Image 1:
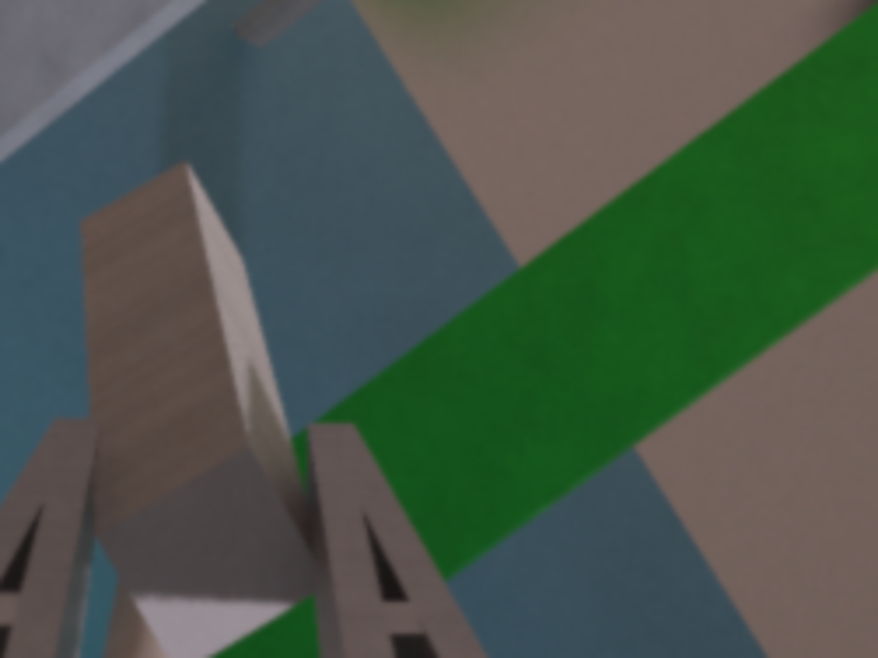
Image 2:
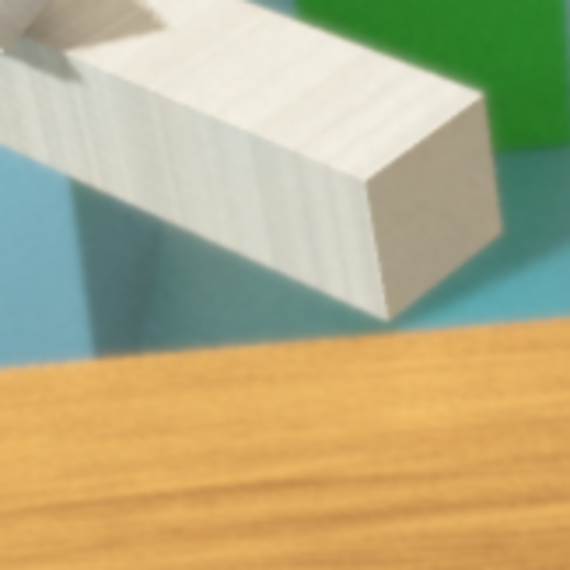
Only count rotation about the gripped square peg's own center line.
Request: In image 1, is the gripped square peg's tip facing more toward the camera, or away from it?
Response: away
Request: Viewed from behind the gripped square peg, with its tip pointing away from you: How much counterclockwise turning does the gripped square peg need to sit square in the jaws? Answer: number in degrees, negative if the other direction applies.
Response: -29
